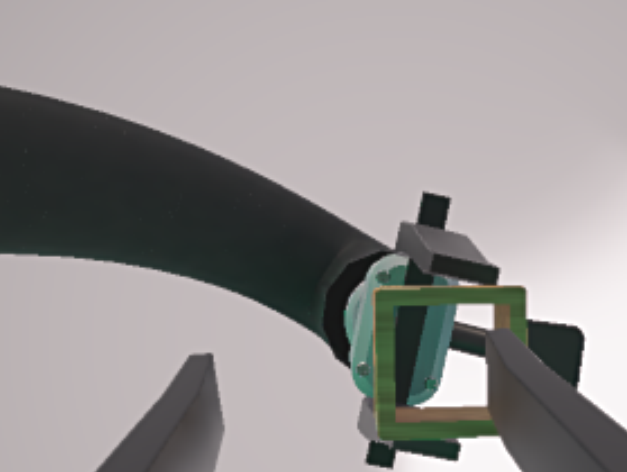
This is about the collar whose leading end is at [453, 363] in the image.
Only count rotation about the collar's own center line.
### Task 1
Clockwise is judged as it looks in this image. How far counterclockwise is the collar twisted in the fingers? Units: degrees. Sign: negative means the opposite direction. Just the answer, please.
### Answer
13
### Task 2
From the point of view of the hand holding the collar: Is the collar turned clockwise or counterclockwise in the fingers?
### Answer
Clockwise
